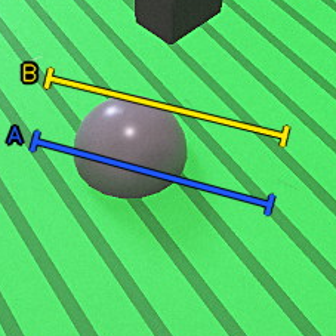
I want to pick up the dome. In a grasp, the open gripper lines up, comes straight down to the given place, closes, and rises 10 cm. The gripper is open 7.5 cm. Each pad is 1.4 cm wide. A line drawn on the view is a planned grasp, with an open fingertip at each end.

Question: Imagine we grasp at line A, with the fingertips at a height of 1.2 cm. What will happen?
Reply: It slips out as the fingers close.
